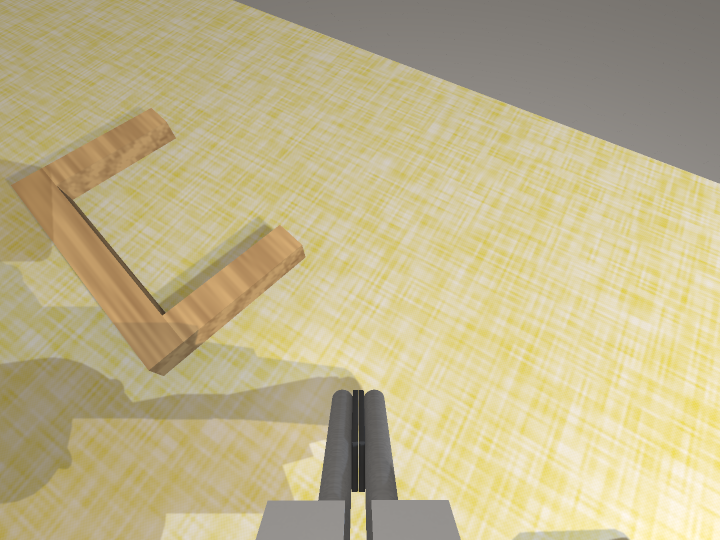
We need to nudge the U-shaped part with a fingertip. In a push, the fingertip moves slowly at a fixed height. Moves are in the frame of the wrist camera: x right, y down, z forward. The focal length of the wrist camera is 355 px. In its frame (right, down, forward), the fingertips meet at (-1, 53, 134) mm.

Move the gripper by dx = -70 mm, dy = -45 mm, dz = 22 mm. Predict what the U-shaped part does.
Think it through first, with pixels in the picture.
The push goes from (358, 409) to (198, 288).
In the picture, it goes mostly left.
The center of mass is at (134, 235).
The push's line passes through the center of mass.
Pushing left, through the center of mass, slides it with almost no turn.
Answer: It slides along with almost no turn.

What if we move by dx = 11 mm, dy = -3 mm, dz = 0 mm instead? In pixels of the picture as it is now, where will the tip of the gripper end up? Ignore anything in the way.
(388, 402)
